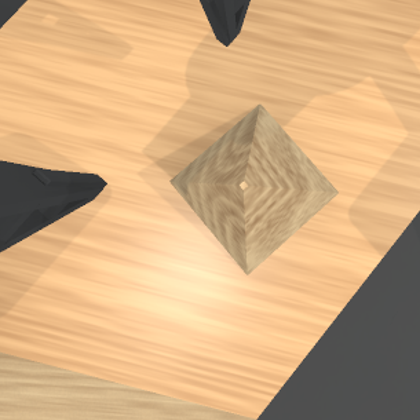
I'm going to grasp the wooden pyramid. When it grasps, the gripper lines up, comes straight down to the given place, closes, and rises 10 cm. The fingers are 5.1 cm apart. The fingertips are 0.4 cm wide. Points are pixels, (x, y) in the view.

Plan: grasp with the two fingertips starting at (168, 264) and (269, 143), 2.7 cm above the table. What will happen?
It's held firmly, and lifts cleanly.
